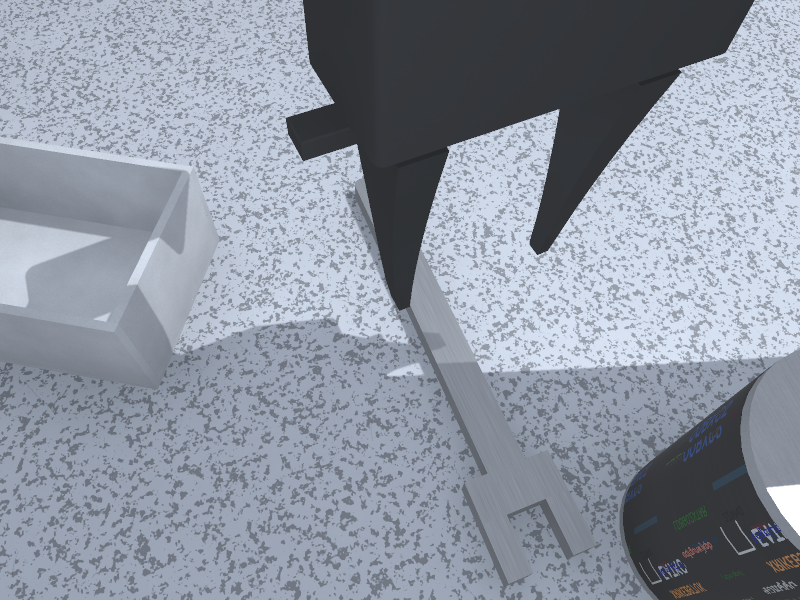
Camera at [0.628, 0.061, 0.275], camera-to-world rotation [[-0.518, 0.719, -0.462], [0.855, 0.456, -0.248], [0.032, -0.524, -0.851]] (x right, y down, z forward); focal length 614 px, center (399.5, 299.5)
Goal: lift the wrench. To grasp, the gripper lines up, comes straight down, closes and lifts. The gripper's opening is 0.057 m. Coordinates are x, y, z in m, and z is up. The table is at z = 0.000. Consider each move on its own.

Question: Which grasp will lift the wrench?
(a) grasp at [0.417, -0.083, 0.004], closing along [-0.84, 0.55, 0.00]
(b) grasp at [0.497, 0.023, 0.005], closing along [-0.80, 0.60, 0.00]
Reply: (b)

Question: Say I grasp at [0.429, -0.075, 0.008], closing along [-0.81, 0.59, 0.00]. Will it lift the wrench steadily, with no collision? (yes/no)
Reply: no

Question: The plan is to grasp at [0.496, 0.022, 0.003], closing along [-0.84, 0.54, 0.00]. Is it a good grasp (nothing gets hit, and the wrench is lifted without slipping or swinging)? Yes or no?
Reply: Yes

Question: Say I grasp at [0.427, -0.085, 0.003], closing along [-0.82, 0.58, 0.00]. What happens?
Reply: The fingers miss it, and close on air.

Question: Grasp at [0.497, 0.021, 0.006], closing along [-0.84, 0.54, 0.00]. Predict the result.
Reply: It's held firmly, and lifts cleanly.

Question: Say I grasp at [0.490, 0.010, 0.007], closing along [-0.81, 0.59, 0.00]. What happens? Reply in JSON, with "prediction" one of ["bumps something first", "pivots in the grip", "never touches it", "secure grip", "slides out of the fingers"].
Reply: {"prediction": "secure grip"}
